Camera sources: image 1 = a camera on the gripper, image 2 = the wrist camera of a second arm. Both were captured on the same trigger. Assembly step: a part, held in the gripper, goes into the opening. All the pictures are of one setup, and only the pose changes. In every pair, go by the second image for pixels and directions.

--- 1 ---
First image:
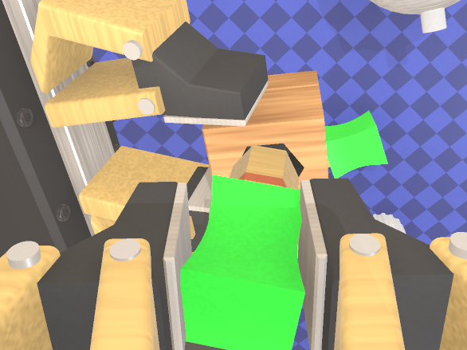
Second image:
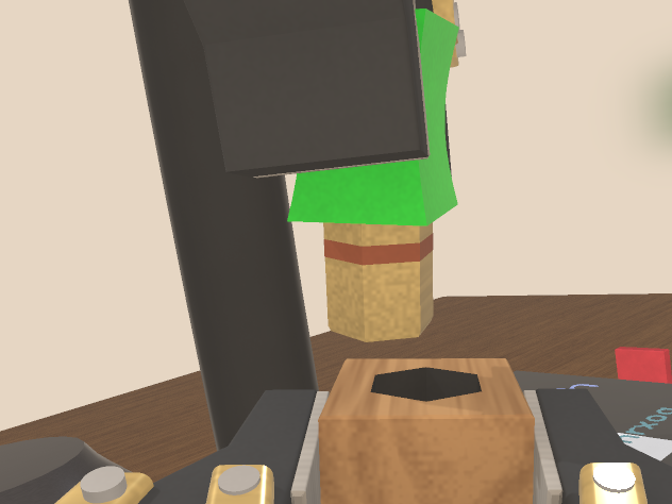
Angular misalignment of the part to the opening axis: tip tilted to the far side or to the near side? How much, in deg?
6° to the far side
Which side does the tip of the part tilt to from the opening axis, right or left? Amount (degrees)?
0°
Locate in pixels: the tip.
(381, 326)

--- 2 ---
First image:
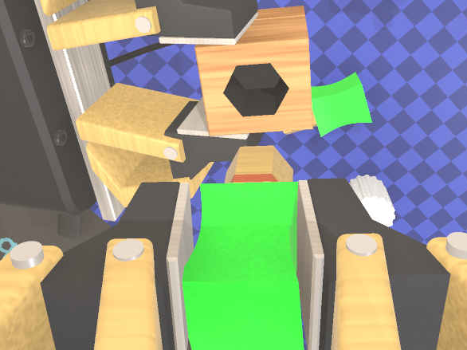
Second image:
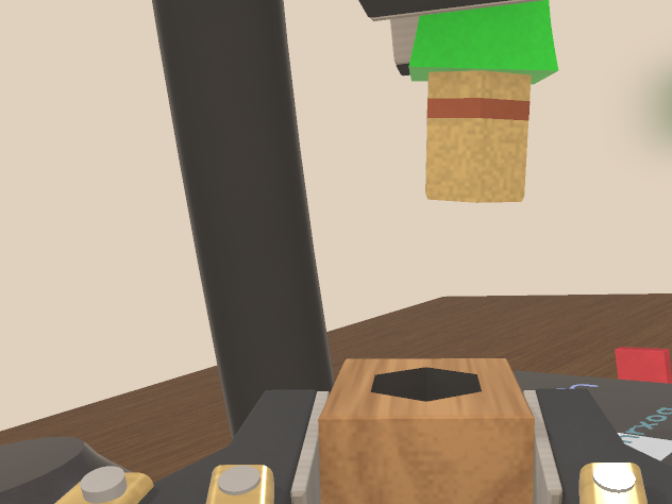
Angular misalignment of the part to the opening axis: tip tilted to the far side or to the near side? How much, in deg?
3° to the far side
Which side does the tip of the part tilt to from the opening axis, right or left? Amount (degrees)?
2° left
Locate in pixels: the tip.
(472, 198)
